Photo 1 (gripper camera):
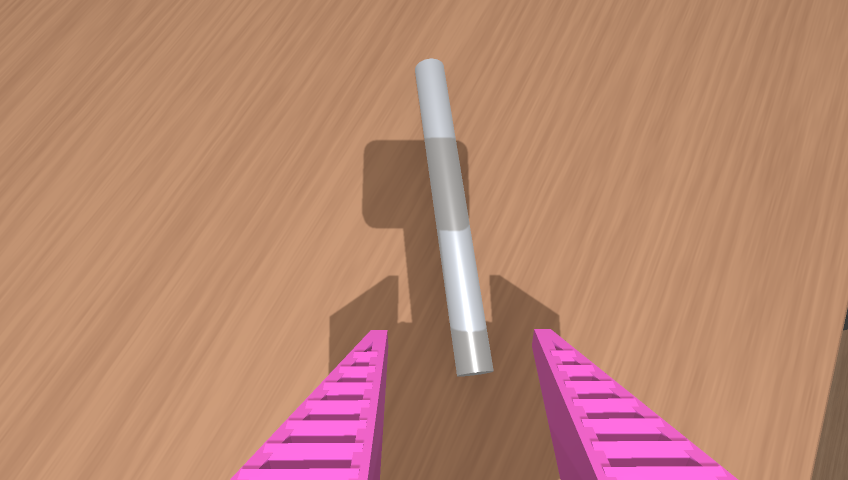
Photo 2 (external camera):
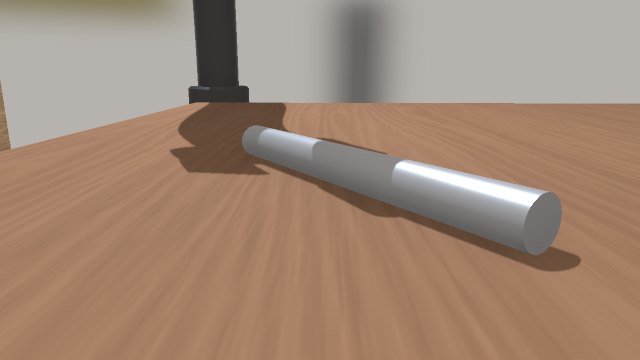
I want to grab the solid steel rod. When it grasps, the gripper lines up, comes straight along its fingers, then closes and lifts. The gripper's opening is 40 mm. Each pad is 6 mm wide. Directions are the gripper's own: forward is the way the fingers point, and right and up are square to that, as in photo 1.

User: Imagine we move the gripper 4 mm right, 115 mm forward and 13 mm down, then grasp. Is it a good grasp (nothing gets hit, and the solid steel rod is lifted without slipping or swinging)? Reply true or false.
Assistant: true

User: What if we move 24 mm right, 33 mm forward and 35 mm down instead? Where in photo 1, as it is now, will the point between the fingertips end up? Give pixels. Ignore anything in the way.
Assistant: (515, 350)

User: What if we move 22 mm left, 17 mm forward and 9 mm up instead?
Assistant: (382, 277)
